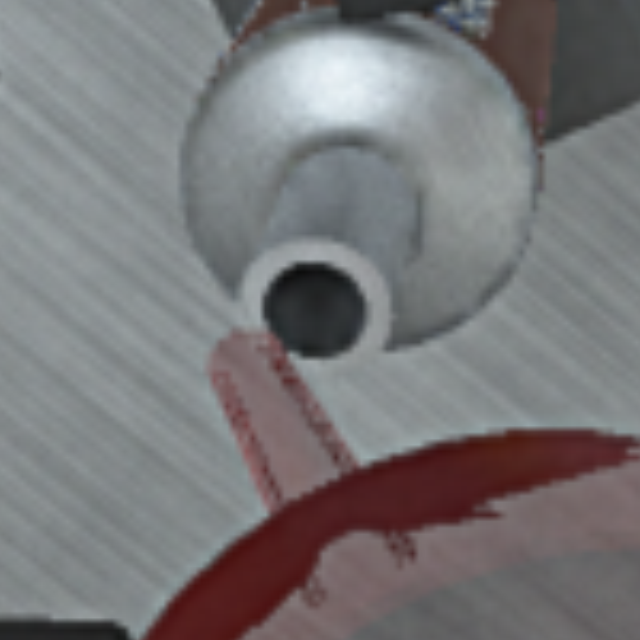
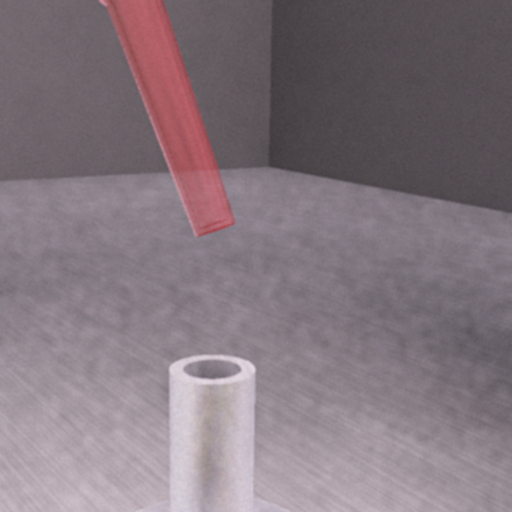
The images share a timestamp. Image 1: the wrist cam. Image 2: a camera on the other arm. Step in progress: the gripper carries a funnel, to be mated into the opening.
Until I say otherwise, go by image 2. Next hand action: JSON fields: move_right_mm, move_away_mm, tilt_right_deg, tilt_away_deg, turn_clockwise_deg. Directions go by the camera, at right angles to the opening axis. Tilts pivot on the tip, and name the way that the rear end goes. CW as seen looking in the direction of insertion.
{"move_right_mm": -0.4, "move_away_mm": 5.0, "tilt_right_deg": 20, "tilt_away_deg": -7, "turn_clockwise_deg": 0}

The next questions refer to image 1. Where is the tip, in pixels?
(246, 364)

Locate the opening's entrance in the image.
(314, 311)

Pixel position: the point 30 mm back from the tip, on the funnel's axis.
(358, 571)

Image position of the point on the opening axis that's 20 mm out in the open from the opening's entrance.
(277, 422)

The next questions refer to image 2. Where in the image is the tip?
(215, 229)

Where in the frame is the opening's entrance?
(212, 369)

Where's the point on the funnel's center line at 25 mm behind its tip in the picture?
(147, 38)

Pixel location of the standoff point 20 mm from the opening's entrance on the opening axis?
(213, 228)

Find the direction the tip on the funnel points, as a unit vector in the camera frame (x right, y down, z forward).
[0.32, 0.93, 0.17]

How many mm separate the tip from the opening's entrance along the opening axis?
21 mm

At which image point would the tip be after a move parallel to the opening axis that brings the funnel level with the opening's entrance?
(215, 381)

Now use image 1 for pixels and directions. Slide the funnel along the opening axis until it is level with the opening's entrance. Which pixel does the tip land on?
(288, 254)

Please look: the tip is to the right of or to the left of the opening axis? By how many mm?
Left, 3 mm
